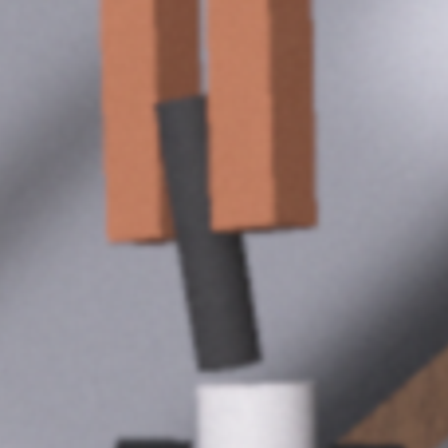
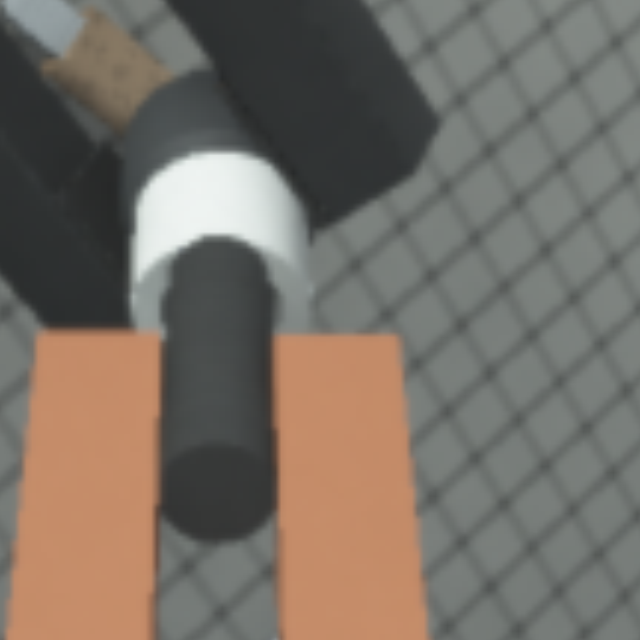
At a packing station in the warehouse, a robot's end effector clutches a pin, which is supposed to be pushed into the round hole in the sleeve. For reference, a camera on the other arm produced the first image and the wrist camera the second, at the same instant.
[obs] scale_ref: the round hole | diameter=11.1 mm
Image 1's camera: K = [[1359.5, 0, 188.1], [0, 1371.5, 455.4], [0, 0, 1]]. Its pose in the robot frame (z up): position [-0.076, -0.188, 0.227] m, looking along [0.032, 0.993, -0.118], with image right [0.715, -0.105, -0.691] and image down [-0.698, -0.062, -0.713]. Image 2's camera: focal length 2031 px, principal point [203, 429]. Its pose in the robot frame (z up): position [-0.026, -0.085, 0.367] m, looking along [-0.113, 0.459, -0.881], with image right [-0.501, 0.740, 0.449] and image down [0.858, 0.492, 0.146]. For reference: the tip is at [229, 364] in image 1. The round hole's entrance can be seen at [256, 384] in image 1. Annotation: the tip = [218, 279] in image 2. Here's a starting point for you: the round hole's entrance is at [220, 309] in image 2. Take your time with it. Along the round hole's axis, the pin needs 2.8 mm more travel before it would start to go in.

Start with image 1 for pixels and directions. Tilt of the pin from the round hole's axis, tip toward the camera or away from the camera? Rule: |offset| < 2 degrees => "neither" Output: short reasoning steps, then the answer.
If it were straight, the pin would be seen about 90° from end-on
It's seen about 81° from end-on
Its back end leans 90 - 81 = 9° toward the camera, so its tip points away from the camera
Answer: away

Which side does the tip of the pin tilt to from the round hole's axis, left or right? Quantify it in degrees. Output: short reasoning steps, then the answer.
Tip at [229, 364]
30 mm back along its center line: [193, 132]
If it were straight, that would be at [224, 132]
The difference has a component of 30.3 px left
At about 7.76 px/mm, that's 30.3 / 7.76 = 3.9 mm
Its back end leans asin(3.9 / 30) = 7° that way, so its tip points right
Answer: right, 7 degrees

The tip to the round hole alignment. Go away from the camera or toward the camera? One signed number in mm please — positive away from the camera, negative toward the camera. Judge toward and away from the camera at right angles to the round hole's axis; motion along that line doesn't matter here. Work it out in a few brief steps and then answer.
Image 1: tip at [229, 364], round hole at [256, 384]
Image 2: tip at [218, 279], round hole at [220, 309]
Let g be the gap along the axis, d the offset away from image 1's camera, and s the offset to the right in image 1
s ≈ -3.5 mm
In image 1 it looks 2.7 mm out along the axis: 1.0 g + 0.01 d = 2.7
In image 2 it looks -0.2 mm across the axis (right is positive): 0.63 d - 0.78 s = -0.2
Solving: g = 2.7 mm, d = -4.7 mm
Answer: +4.7
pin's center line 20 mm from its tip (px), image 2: [217, 395]
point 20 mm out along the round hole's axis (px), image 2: [220, 465]
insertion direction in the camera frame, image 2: [0.01, -0.69, 0.73]
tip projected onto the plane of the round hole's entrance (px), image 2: [218, 259]
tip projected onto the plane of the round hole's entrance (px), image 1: [230, 386]
